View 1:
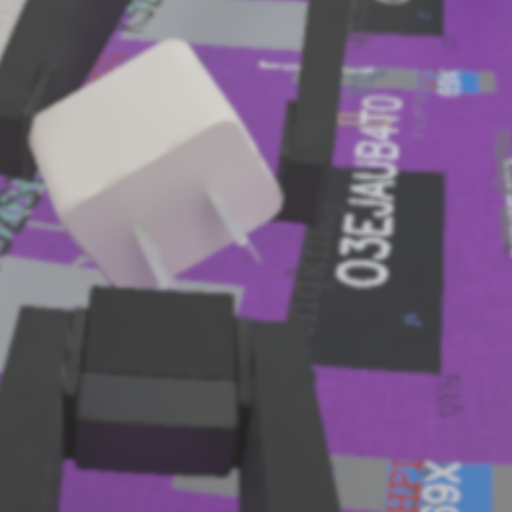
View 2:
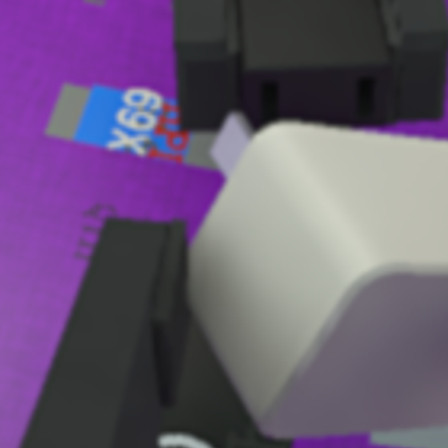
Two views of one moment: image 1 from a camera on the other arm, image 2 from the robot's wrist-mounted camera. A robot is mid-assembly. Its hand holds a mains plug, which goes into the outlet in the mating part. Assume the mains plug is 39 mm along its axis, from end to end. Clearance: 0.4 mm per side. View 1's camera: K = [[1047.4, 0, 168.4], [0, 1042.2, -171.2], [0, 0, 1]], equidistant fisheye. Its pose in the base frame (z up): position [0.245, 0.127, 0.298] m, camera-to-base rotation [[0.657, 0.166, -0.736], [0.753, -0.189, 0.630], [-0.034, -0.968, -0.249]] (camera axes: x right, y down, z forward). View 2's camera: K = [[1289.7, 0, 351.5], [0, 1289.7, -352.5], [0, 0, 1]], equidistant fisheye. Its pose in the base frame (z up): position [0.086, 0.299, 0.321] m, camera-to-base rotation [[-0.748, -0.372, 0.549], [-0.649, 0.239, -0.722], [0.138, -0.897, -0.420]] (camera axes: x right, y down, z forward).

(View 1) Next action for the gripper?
Tilt the mains plug's rear end 21° to the right, pivoting on its tip. Twist it 29° anticlockwise, as seen from its rear end. Move the mains plug 7.4 mm to the left and 0.6 mm further from the camera. Then guide it straight in.
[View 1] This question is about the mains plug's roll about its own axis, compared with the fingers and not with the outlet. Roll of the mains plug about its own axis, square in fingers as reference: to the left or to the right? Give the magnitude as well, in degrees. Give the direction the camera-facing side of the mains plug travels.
left, 29°
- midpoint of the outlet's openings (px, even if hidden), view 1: (160, 316)
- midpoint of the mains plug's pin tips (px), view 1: (213, 276)
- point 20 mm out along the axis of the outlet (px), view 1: (164, 225)
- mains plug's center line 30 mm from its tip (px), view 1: (148, 158)
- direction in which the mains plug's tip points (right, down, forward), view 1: [0.33, 0.33, -0.88]
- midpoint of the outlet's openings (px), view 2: (317, 100)
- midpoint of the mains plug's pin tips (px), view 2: (265, 136)
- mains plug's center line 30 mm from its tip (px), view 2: (380, 298)
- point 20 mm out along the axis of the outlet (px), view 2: (334, 206)
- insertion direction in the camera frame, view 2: [-0.12, -0.35, 0.93]
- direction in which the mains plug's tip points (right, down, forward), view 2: [-0.46, -0.33, 0.82]
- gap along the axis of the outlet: 7.8 mm
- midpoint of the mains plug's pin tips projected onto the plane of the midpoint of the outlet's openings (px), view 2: (261, 97)
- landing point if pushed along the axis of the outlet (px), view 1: (213, 314)
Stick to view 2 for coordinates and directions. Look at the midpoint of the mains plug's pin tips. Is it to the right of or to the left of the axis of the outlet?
left
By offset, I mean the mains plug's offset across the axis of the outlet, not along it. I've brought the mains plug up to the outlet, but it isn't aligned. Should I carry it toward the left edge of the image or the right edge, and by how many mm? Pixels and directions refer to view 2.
The right edge, 7.2 mm
